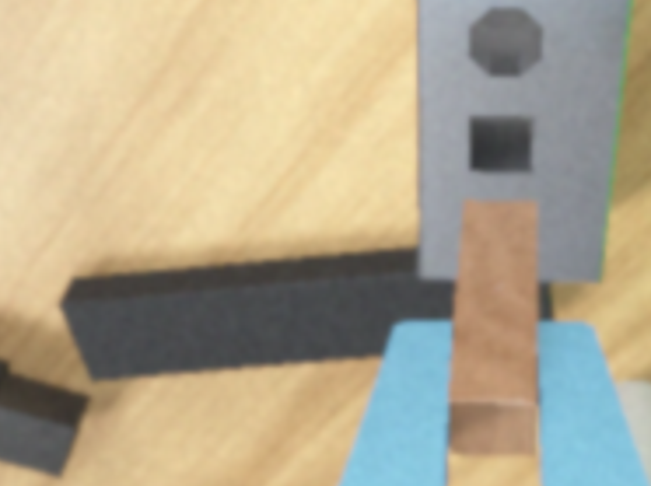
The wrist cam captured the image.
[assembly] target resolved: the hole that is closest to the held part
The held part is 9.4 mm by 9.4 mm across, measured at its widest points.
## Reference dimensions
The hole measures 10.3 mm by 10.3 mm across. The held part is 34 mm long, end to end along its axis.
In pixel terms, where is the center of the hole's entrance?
[501, 144]
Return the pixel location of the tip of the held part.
[500, 227]
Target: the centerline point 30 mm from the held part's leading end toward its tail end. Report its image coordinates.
[493, 404]
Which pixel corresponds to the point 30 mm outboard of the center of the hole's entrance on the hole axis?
[503, 259]
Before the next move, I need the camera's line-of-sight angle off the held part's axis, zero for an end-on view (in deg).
41 deg
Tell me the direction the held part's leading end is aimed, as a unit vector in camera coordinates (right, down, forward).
[0.03, -0.65, 0.76]
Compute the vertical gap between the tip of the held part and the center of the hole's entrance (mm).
29.4 mm
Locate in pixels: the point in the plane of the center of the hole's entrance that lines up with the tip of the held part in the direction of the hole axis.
[499, 117]
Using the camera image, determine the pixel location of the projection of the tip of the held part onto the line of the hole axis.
[503, 256]
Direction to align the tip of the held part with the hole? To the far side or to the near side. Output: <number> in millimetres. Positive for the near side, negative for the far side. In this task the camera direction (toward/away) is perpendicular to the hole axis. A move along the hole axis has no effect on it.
-4.8
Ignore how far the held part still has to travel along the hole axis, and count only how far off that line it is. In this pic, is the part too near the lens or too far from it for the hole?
Too near
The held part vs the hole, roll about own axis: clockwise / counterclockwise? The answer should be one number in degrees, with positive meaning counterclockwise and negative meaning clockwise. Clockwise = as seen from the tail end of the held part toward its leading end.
2
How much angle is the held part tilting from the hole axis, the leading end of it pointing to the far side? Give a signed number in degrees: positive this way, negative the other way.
-6
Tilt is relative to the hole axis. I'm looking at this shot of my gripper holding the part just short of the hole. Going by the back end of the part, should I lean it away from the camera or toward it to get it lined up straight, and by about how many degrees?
Toward the camera, 6°
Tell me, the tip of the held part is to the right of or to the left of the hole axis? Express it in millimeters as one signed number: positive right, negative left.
-0.3
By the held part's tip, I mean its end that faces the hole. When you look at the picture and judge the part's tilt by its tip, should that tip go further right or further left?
The tip should go further left.
